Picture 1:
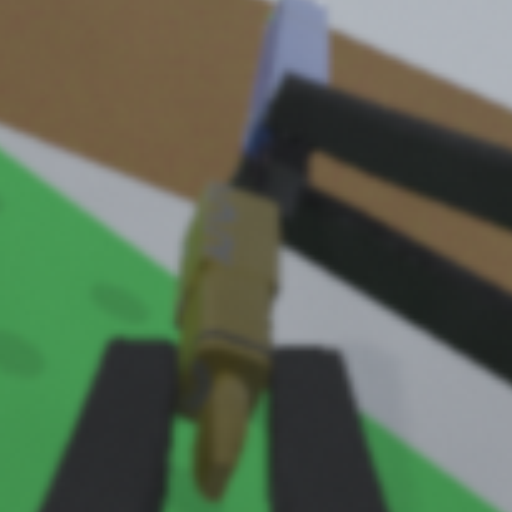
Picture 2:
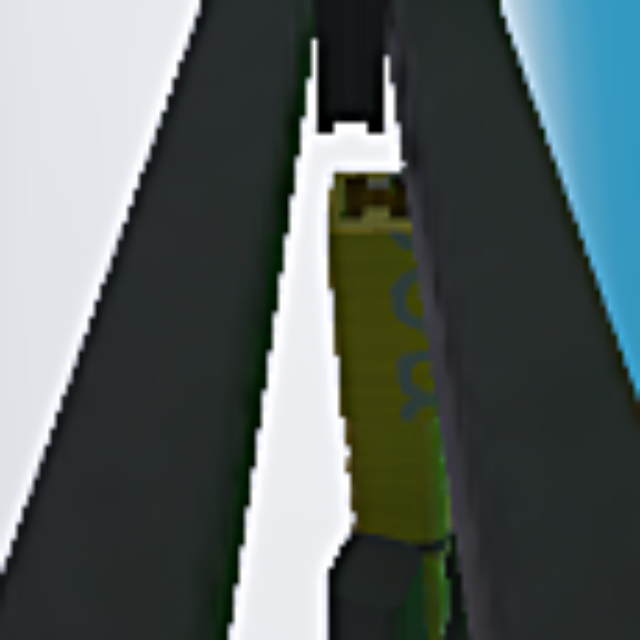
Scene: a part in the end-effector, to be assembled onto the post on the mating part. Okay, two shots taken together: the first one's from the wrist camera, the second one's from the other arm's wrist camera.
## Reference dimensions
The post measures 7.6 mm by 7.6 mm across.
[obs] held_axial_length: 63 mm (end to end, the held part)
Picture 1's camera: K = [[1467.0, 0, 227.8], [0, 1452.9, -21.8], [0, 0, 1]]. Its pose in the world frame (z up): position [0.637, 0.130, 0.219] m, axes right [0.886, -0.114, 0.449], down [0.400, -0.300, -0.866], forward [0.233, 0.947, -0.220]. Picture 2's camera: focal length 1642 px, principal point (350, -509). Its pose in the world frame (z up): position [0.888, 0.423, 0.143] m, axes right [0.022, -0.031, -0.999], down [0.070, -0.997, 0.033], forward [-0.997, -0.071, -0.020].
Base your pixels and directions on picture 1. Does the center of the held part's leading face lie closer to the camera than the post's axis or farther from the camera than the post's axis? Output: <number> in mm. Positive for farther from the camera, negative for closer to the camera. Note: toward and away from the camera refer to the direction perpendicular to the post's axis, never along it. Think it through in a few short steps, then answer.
Picture 1: leading end at (230, 224), post at (279, 188)
Picture 2: leading end at (377, 197), post at (350, 111)
Let g be the gap along the axis, d the offset away from picture 1's camera, and s the offset to the right in picture 1
s ≈ -6.7 mm
In picture 1 it looks 6.1 mm out along the axis: 0.32 g + 0.95 d + 0.04 s = 6.1
In picture 2 it looks 9.3 mm out along the axis: 0.8 g + 0.18 d + 0.58 s = 9.3
Solving: g = 16.2 mm, d = 1.2 mm
Final answer: 1.2

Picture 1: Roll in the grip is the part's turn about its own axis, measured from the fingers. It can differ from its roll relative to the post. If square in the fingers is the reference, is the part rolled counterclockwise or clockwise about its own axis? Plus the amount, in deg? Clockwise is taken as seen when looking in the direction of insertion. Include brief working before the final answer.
Across its leading end, its midline runs from (194, 211) to (266, 237)
Square in the fingers, that would run from (191, 222) to (269, 226)
So it's rolled about 19° clockwise
Final answer: clockwise, 19°

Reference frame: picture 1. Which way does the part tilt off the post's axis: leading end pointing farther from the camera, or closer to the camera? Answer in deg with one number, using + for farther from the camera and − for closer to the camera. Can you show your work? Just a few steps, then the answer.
If it were straight, the part would be seen about 21° from end-on
It's seen about 26° from end-on
Its rear end leans 26 - 21 = 5° farther from the camera, so its leading end points closer to the camera
Final answer: -5

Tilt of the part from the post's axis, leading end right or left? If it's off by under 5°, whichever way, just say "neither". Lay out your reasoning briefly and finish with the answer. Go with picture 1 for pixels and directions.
Leading end at (230, 224)
50 mm back along its center line: (221, 412)
If it were straight, that would be at (201, 373)
The difference has a component of 25.0 px right
At about 8.57 px/mm, that's 25.0 / 8.57 = 2.9 mm
Its rear end leans asin(2.9 / 50) = 3° that way, so its leading end points left
Final answer: neither

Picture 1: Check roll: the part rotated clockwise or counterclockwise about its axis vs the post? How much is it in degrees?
counterclockwise, 4°
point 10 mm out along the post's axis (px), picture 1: (277, 209)
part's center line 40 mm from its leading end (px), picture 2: (400, 492)
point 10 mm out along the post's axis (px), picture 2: (350, 188)
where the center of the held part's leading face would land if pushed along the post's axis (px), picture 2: (377, 77)
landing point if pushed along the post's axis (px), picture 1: (237, 189)

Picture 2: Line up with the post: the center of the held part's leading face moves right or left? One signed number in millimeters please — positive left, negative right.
3.1

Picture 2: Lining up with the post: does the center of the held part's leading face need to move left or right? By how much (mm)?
left, 3.1 mm
